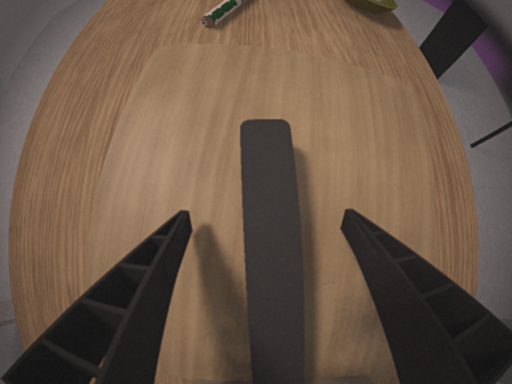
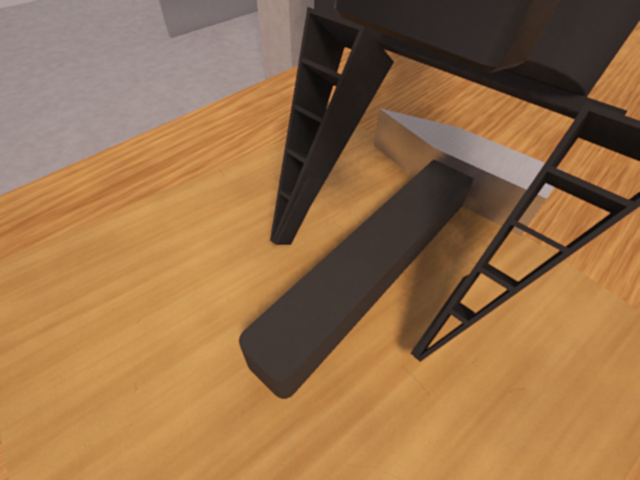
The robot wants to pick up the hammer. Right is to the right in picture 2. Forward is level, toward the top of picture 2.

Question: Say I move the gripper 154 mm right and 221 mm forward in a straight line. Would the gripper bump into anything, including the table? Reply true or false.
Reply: true
